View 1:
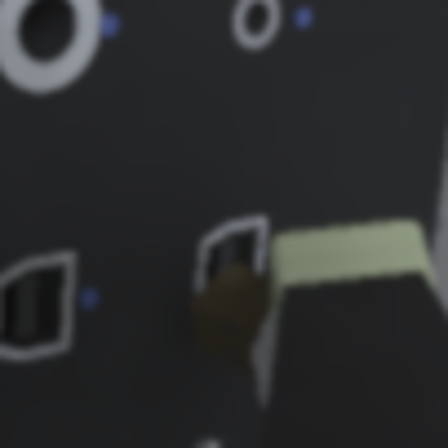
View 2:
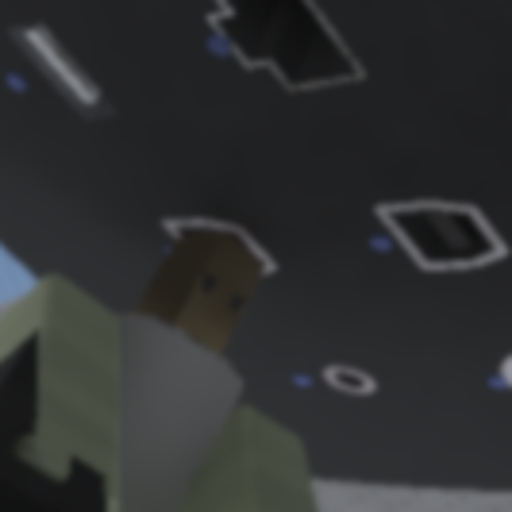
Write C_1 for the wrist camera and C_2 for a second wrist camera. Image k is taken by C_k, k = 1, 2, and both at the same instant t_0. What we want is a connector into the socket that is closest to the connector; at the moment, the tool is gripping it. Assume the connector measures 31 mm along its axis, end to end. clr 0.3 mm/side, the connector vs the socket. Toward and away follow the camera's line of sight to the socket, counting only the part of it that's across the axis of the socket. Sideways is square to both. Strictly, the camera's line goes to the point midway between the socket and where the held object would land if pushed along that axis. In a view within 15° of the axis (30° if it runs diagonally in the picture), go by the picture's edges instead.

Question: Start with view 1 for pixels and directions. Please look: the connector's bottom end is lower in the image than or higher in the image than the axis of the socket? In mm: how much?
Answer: 4.8 mm lower
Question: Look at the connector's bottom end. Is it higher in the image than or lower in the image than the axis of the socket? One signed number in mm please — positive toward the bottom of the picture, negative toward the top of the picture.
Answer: 4.8
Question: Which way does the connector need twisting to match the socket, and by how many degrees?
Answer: Clockwise, 17°
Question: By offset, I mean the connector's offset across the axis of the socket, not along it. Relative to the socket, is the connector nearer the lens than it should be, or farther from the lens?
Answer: Nearer
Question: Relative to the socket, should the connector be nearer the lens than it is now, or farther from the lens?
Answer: Farther
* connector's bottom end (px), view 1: (216, 308)
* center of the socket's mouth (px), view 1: (230, 266)
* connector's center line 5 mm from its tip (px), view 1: (249, 324)
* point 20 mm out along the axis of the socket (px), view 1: (366, 328)
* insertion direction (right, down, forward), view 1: [-0.67, -0.28, 0.69]
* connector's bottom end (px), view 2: (226, 252)
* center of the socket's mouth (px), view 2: (223, 249)
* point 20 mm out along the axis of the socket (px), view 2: (137, 409)
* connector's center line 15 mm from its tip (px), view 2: (157, 377)
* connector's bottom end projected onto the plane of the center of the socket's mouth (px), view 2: (237, 230)
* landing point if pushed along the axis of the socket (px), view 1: (199, 300)
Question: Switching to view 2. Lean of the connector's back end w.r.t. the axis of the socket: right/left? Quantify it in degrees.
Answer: 1° left
